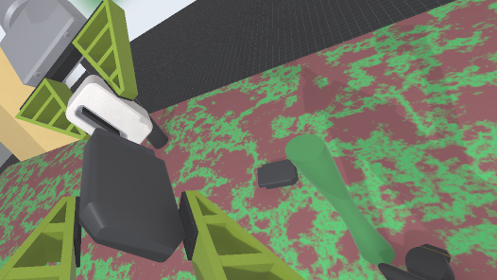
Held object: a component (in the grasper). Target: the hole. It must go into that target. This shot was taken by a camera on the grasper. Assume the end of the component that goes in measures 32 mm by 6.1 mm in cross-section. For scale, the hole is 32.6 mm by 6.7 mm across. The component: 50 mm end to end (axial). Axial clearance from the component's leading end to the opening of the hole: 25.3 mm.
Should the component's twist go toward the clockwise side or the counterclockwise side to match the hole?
clockwise
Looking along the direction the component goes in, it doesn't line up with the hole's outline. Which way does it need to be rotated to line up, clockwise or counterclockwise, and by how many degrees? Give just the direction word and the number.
clockwise 10
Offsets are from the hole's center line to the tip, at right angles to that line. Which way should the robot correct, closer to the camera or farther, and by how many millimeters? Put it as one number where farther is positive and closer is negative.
+2.3 mm
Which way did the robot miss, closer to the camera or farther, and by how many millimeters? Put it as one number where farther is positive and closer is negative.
-2.3 mm
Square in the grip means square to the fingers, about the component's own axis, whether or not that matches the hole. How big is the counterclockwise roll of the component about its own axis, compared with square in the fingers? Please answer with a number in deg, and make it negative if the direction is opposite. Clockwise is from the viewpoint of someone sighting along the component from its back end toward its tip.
-28
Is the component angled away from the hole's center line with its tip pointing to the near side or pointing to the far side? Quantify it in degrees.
8° to the near side
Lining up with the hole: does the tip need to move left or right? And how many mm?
10.5 mm left
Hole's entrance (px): (101, 125)
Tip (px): (124, 143)
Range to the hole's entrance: 16.3 cm
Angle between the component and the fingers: 4°
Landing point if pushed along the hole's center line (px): (119, 119)
